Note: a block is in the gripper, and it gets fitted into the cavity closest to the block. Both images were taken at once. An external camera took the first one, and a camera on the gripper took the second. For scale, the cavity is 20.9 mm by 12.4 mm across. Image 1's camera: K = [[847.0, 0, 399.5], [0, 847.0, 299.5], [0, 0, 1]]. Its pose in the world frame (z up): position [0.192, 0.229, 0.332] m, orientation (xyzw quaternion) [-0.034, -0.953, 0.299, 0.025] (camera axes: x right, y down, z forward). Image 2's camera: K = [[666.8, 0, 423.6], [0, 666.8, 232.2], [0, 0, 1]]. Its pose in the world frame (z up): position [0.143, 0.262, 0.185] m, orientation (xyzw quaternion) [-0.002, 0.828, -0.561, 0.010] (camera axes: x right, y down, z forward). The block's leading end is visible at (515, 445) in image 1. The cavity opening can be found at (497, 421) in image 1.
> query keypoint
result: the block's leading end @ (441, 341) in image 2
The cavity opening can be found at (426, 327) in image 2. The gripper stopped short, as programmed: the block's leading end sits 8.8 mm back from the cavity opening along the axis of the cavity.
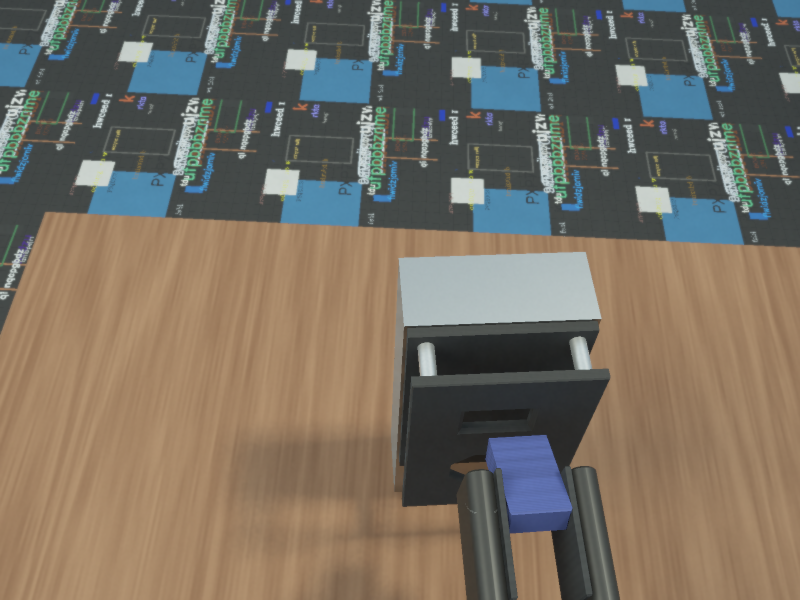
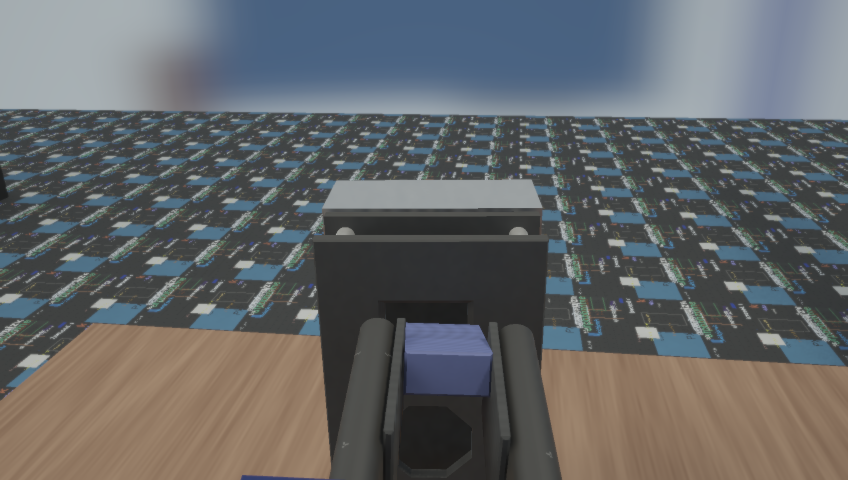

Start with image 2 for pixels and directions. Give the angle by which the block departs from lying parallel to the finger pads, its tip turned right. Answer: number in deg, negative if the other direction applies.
-2.1
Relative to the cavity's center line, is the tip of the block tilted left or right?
left
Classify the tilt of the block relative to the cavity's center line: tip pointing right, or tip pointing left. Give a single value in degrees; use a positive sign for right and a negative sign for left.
-2.4
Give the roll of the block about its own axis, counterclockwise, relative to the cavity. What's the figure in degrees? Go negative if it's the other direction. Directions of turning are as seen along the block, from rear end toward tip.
-2.8
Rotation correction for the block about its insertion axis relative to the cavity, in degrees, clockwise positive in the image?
-2.8
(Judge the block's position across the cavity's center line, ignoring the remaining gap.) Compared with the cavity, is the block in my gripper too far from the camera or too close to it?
It's too close to the camera.
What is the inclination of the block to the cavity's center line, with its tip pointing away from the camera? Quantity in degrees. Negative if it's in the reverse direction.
18.2
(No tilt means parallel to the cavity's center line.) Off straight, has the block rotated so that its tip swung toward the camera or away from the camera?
Away from the camera
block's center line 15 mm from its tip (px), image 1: (527, 484)
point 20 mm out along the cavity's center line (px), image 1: (506, 483)
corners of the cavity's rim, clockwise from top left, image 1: (465, 413), (534, 410), (528, 429), (461, 432)
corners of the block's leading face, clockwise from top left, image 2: (408, 324), (476, 326), (474, 359), (406, 356)
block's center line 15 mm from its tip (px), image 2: (444, 357)
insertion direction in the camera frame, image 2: [0.03, -0.37, 0.93]
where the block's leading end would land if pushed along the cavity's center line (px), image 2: (441, 323)
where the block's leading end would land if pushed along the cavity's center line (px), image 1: (511, 419)
